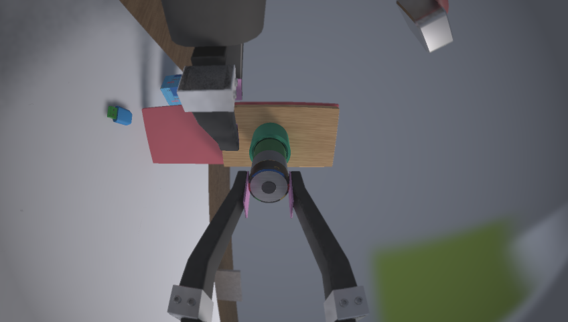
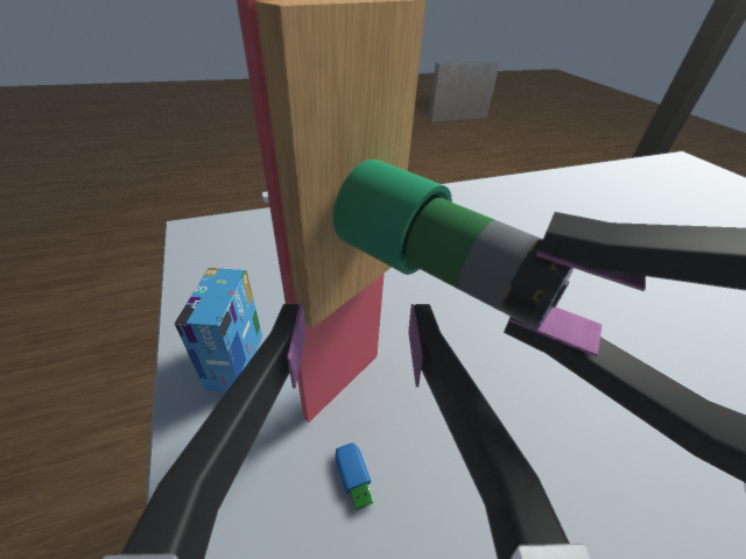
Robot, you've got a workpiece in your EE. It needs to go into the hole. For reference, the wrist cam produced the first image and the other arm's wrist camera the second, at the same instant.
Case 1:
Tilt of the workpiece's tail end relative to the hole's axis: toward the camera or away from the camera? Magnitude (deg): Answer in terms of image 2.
0°

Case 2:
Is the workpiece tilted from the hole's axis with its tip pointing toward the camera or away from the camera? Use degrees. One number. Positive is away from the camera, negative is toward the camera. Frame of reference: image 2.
0

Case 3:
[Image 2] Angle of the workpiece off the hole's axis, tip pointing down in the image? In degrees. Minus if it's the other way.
0

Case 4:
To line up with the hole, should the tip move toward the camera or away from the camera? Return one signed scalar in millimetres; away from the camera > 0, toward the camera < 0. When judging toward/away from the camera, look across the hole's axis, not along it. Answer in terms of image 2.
0

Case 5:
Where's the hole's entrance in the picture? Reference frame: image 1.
[269, 153]

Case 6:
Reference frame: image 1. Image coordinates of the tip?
[269, 153]

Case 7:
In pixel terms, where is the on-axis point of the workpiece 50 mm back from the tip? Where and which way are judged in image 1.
[269, 179]

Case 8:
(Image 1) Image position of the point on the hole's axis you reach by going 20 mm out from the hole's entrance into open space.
[269, 162]

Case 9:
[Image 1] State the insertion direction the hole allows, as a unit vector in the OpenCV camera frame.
[-0.03, -0.46, 0.89]

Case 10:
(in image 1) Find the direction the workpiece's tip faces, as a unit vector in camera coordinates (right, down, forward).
[-0.03, -0.46, 0.89]

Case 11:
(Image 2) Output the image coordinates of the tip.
[426, 232]

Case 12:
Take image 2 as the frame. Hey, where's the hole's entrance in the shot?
[426, 232]

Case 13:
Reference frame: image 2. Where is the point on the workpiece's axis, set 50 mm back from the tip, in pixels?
[531, 280]

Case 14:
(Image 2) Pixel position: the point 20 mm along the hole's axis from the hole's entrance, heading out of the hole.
[464, 249]

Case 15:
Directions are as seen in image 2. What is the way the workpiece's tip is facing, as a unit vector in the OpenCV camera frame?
[-0.78, -0.45, 0.44]

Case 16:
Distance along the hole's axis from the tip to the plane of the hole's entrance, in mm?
0 mm

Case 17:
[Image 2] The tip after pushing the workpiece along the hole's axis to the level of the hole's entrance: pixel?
[426, 232]

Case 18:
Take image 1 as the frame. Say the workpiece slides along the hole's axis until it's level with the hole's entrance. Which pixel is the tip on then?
[269, 153]
